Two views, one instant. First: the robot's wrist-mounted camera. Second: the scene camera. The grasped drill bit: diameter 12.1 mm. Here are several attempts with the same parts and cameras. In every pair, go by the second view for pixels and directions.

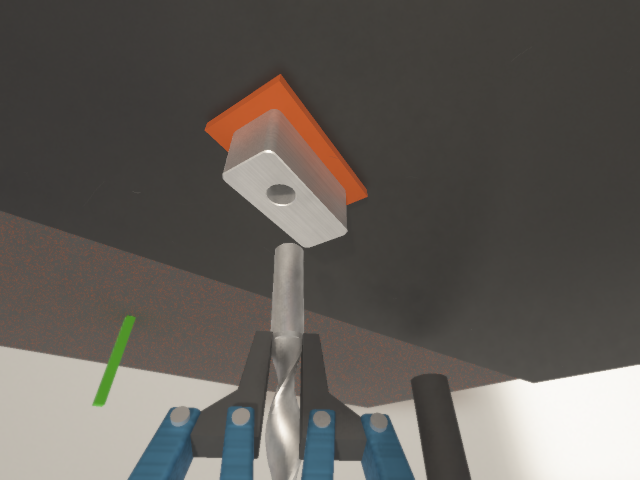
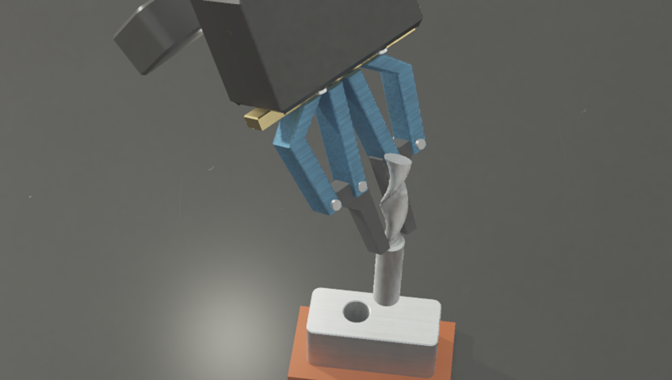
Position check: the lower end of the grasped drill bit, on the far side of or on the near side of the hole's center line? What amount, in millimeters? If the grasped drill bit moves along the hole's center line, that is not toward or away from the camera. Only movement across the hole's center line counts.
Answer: 5.4 mm to the near side

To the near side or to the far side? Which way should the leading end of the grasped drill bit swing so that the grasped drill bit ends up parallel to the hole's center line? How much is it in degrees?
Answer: 2.8 degrees to the far side

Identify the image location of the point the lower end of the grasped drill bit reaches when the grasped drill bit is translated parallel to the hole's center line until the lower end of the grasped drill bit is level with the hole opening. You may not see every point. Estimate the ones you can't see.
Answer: (384, 322)

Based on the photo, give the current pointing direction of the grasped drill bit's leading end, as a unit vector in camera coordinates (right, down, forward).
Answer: [-0.03, 0.70, 0.71]

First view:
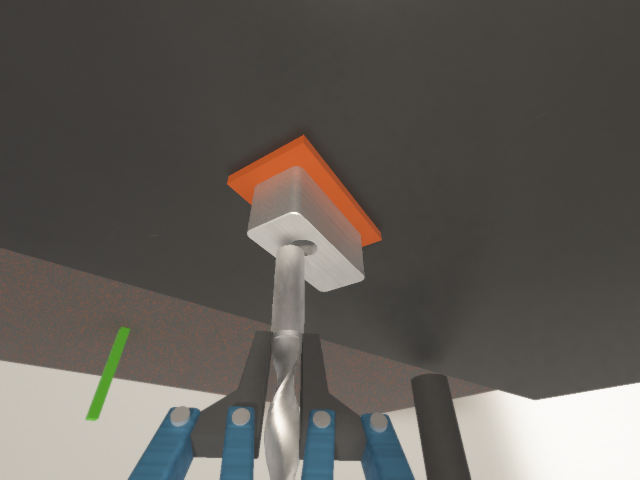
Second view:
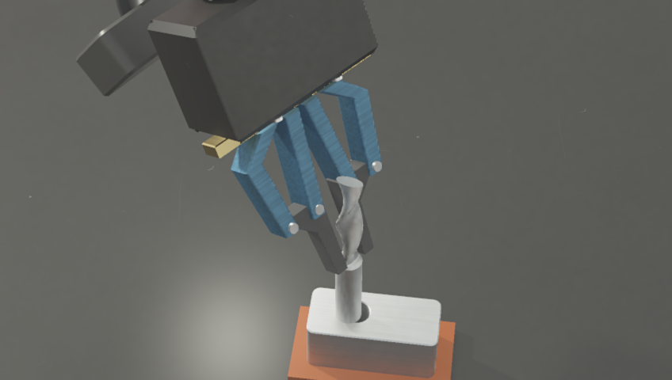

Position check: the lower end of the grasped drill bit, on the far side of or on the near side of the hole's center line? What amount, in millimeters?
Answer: 3.8 mm to the near side

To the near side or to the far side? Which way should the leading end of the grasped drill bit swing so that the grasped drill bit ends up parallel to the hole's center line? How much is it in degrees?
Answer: 2.5 degrees to the far side

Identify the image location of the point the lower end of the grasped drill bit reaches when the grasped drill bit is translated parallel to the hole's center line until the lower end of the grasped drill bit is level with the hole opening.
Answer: (348, 317)

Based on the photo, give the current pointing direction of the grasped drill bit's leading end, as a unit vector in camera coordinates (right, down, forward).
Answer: [0.00, 0.70, 0.71]

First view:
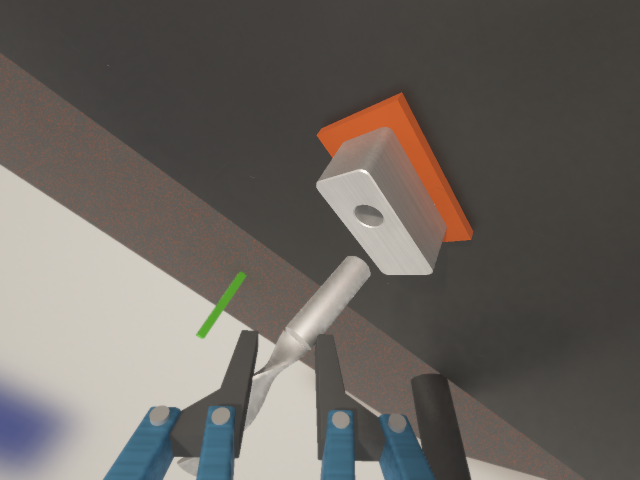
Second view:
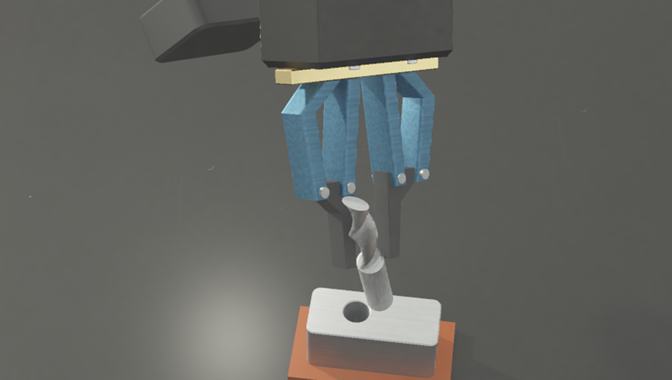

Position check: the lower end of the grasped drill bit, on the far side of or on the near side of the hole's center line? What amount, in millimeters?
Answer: 5.1 mm to the near side

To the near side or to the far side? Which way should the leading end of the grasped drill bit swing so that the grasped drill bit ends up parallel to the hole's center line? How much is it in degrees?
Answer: 11.2 degrees to the near side

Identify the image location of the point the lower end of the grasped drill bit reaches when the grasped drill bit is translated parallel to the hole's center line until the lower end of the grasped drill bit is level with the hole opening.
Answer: (379, 321)

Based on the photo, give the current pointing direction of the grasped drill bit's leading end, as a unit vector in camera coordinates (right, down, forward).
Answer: [0.14, 0.51, 0.85]

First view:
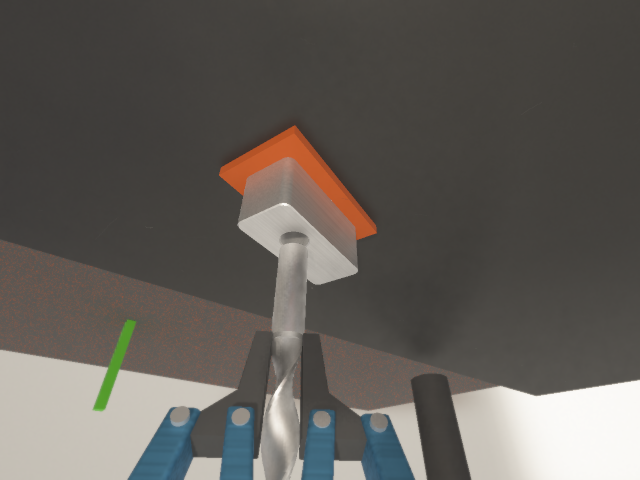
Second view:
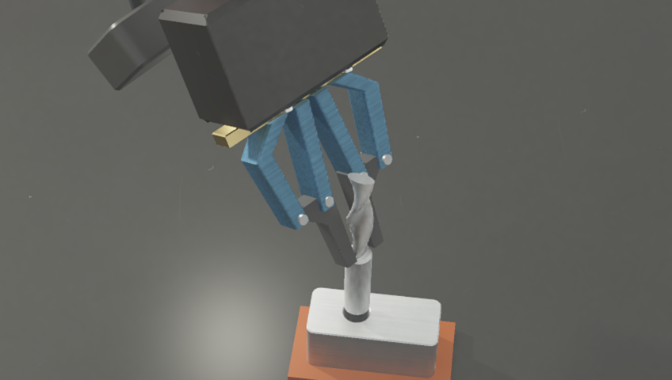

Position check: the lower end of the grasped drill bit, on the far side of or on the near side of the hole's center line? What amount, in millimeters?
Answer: 0.0 mm

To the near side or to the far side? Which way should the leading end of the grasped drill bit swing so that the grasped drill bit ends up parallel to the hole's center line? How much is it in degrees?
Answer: 0.0 degrees

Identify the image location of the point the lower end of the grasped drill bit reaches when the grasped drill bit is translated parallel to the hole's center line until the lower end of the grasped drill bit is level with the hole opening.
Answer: (356, 311)

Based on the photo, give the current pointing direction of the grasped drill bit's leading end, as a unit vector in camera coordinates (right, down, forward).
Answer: [-0.01, 0.67, 0.74]

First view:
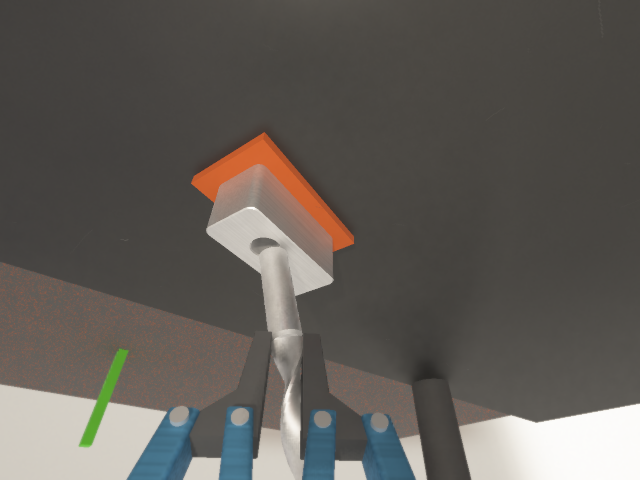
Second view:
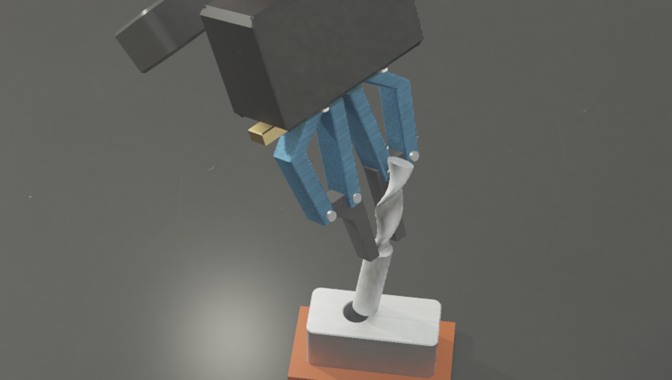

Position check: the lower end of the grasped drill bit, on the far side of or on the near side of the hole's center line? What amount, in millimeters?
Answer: 1.0 mm to the far side

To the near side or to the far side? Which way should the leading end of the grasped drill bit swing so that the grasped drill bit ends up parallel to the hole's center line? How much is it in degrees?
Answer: 9.2 degrees to the far side

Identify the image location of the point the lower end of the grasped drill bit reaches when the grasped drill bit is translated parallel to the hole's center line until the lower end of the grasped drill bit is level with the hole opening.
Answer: (364, 310)

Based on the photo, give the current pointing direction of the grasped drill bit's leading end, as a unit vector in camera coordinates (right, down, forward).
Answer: [-0.16, 0.76, 0.62]
